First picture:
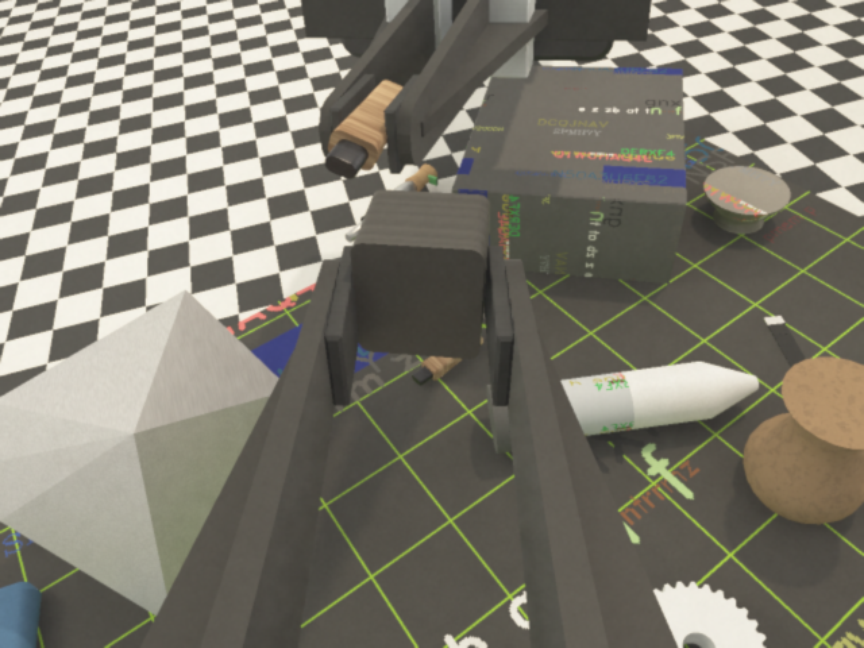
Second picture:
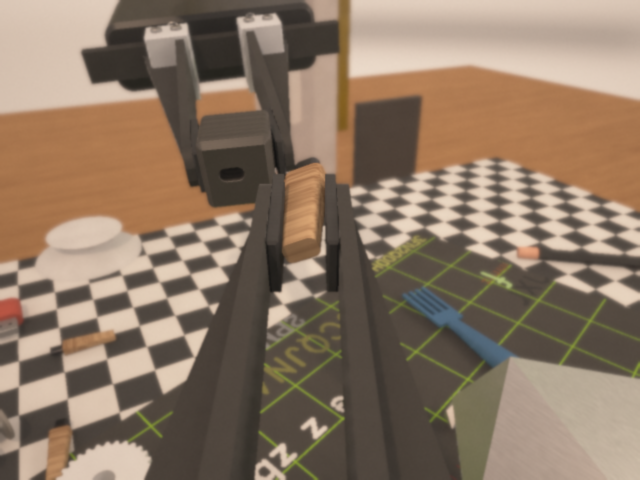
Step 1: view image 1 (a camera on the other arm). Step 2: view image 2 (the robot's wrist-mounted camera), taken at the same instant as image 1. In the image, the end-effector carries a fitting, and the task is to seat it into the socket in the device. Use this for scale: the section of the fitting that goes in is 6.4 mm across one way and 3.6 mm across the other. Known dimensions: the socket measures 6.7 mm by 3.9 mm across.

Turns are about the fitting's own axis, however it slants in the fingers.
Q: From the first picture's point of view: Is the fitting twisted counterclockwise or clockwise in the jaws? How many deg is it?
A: Clockwise, 22°
